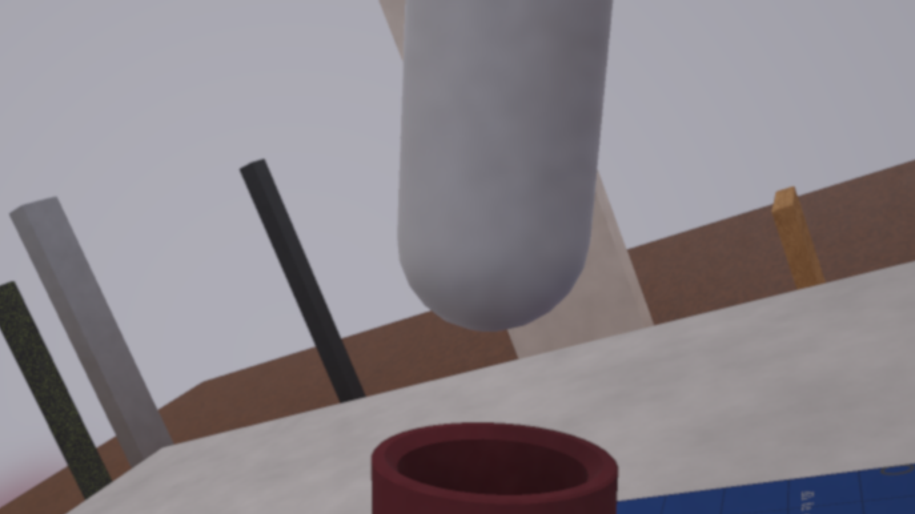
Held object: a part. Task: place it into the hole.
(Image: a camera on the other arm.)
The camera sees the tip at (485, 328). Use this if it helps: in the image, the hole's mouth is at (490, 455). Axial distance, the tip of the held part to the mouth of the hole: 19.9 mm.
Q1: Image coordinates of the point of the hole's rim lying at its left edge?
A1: (397, 451)

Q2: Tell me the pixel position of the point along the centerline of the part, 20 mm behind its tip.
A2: (493, 197)

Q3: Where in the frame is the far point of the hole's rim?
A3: (490, 428)

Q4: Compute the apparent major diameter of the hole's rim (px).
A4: 192

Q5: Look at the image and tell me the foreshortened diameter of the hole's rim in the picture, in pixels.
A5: 61

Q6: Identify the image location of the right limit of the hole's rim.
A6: (588, 459)

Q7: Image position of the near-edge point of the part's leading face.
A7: (485, 331)

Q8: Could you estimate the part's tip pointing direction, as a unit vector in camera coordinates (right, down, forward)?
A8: [0.00, 0.97, 0.24]

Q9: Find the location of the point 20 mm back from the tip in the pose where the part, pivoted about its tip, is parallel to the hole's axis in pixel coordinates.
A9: (487, 197)

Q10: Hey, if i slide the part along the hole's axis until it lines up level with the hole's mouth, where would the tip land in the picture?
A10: (483, 449)

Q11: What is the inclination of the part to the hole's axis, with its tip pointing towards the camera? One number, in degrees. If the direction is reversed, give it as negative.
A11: -1.1

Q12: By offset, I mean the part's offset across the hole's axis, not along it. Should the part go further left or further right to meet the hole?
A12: right

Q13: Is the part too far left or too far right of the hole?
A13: left

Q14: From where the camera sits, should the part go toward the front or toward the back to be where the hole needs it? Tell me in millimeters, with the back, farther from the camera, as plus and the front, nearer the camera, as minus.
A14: -3 mm

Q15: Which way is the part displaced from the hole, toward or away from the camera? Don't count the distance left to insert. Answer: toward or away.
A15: away

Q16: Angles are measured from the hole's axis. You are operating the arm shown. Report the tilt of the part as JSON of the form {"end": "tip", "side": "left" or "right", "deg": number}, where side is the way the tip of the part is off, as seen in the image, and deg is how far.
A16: {"end": "tip", "side": "left", "deg": 2.7}

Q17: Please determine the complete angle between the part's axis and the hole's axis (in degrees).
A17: 2.9
